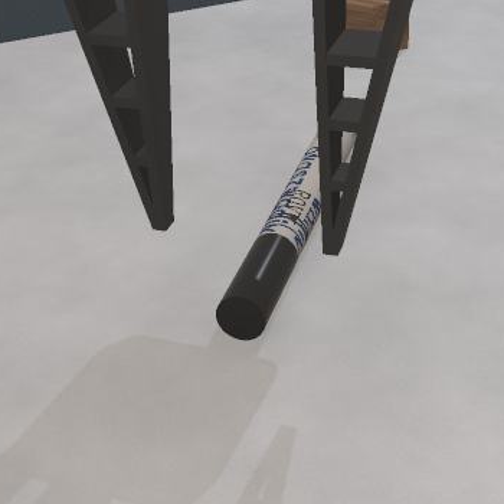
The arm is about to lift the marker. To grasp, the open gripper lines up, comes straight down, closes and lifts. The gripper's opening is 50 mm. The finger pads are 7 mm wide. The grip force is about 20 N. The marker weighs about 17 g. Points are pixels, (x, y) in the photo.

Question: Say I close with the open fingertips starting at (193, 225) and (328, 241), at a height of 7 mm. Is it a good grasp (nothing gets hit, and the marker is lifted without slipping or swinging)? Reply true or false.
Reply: true
